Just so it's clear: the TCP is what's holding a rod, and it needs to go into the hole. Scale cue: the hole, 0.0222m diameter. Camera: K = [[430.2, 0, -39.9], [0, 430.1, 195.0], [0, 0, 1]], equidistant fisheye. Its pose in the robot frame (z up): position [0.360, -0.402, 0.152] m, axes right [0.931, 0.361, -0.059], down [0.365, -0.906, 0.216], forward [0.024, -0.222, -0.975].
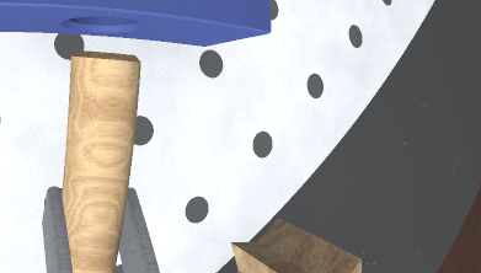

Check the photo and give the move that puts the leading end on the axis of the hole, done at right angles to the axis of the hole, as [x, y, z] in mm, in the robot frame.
[-0.5, -0.2, -0.9]

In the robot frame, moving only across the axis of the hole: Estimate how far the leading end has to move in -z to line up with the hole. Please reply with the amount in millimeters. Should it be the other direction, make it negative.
0.9

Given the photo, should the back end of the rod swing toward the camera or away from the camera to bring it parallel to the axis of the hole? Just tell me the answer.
Toward

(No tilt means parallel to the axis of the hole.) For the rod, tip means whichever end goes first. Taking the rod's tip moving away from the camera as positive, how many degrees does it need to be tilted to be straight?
6.7°

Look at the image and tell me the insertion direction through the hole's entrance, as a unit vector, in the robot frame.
[-0.36, 0.93, 0.00]

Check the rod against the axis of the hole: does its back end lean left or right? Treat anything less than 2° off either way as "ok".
Left

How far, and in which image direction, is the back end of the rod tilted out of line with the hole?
2.9° to the left

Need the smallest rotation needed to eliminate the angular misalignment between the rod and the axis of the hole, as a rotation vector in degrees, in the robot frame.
[-7, -3, 1]

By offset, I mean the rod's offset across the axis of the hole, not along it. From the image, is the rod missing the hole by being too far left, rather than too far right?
No

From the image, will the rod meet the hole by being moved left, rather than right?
Yes

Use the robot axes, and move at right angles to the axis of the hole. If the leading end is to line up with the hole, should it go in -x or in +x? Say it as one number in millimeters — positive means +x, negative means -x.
-0.5

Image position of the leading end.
(106, 52)

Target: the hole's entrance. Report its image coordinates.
(103, 25)

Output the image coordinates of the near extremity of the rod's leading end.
(106, 52)

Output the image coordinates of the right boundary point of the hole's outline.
(139, 26)

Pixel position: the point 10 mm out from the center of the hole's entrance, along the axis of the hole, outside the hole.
(103, 57)

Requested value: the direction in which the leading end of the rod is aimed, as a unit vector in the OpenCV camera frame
[0.01, -0.94, -0.34]

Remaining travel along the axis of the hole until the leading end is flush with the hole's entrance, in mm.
8.5 mm

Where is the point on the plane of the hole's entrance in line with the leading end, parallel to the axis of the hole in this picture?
(106, 24)
